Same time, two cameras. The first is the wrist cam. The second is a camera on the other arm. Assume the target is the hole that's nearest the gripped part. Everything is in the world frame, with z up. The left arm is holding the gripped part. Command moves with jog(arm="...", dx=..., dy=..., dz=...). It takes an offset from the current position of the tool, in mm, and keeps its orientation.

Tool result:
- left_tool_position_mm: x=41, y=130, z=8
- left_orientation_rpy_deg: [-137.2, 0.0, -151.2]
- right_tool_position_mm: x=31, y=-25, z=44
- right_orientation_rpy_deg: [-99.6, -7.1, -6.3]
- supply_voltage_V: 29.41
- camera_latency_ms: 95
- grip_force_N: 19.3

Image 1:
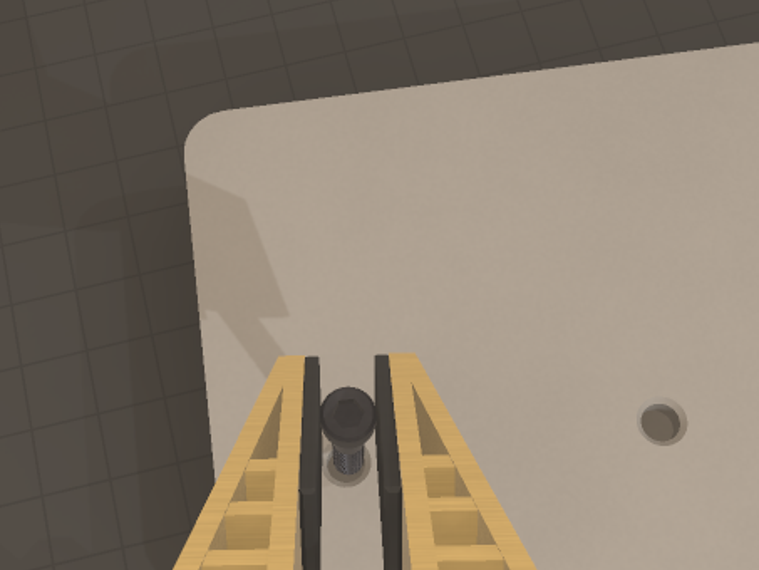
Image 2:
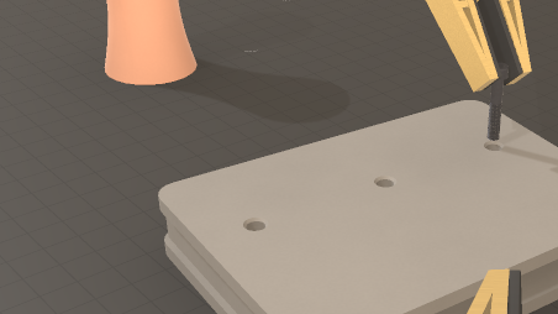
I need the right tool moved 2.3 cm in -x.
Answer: jog(arm="right", dx=-23, dy=0, dz=0)
